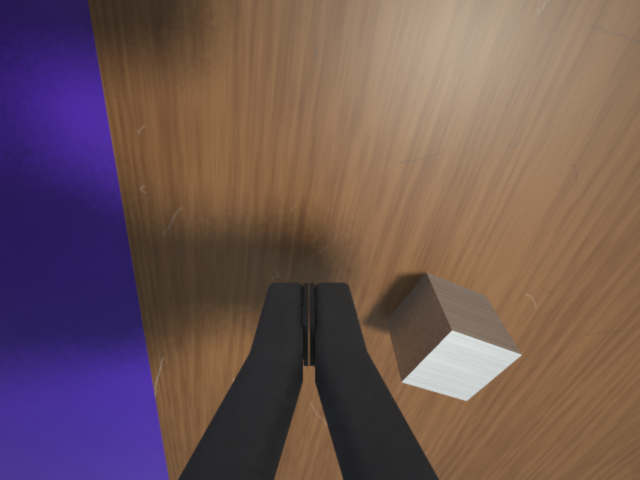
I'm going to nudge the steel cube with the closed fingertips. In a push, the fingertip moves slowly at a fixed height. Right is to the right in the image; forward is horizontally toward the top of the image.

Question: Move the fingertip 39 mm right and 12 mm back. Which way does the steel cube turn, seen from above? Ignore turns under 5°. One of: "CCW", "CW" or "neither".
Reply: CW
